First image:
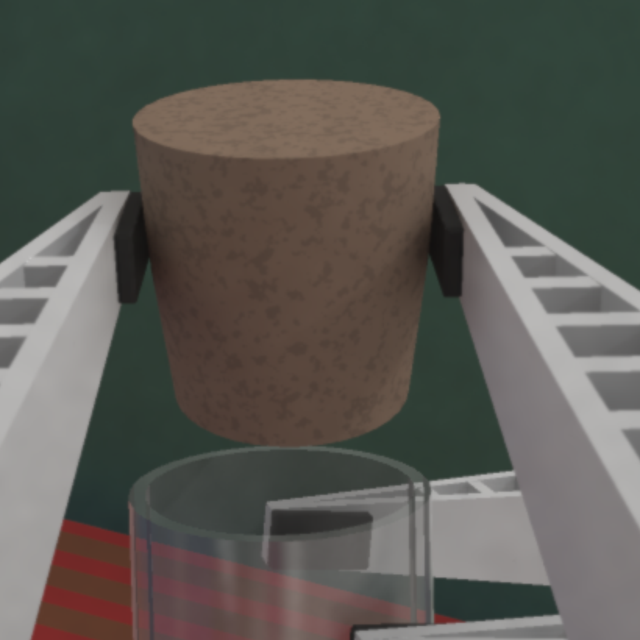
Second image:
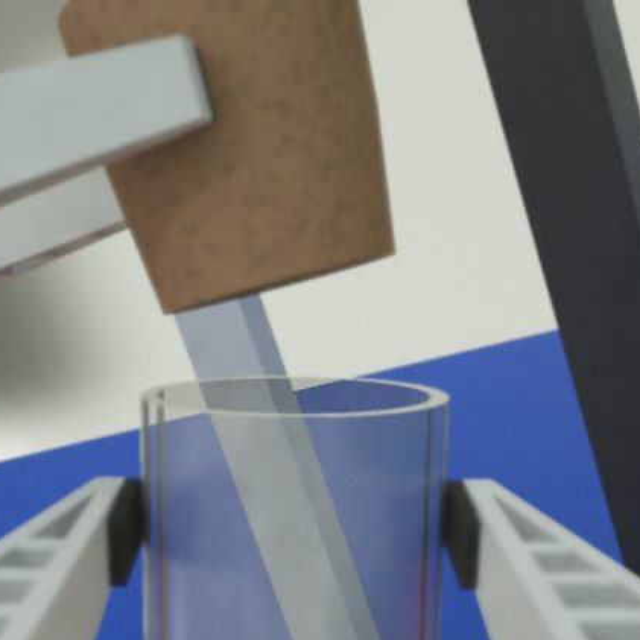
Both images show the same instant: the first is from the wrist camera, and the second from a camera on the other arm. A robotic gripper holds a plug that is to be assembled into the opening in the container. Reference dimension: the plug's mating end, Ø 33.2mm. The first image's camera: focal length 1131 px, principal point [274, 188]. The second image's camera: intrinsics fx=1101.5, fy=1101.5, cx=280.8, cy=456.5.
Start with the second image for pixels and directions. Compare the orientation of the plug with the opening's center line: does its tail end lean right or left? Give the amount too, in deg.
left, 15°
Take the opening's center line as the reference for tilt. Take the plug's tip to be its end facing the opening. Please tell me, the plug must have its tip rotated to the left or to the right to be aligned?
To the left.
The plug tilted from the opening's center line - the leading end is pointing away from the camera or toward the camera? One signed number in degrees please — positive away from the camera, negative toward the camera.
-4
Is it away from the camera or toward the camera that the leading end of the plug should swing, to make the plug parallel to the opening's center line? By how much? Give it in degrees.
away, 4°
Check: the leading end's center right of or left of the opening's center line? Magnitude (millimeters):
left, 1.9 mm
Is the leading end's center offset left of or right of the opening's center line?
left
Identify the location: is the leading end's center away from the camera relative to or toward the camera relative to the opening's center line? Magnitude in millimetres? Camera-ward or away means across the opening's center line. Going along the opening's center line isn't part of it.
toward, 1.4 mm
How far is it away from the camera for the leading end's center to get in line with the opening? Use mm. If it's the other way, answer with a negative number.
1.4
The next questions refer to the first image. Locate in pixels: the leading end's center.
[291, 385]
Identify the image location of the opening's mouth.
[279, 487]
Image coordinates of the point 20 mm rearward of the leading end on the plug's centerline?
[288, 235]
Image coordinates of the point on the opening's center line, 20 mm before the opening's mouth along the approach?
[276, 331]
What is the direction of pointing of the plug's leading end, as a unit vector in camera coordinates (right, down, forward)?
[0.02, 0.95, 0.32]
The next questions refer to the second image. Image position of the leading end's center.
[279, 284]
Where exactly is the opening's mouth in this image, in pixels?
[294, 393]
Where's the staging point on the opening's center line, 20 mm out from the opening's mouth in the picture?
[295, 229]
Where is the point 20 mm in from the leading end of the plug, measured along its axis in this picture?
[237, 120]
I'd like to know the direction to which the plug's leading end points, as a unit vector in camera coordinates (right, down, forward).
[0.25, 0.96, 0.12]
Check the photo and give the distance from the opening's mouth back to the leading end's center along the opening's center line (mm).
13.4 mm
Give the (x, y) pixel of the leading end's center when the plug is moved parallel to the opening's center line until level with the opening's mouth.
[278, 395]
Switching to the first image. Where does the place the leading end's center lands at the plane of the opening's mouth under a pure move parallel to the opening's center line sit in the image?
[294, 490]
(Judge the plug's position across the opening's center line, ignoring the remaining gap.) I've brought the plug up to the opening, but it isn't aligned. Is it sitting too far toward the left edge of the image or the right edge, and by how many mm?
The right edge, 1.8 mm
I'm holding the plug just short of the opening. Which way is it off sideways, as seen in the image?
Right.
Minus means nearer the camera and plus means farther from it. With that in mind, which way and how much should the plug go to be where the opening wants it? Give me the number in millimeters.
+1.5 mm
